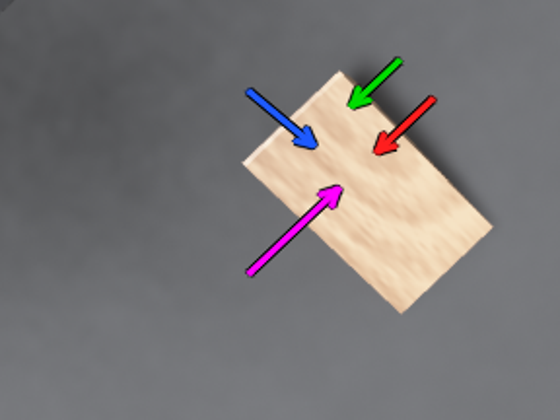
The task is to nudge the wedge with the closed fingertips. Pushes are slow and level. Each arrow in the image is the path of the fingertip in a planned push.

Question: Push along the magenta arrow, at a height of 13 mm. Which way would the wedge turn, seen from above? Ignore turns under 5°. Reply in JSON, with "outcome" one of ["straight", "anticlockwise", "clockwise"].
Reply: {"outcome": "straight"}
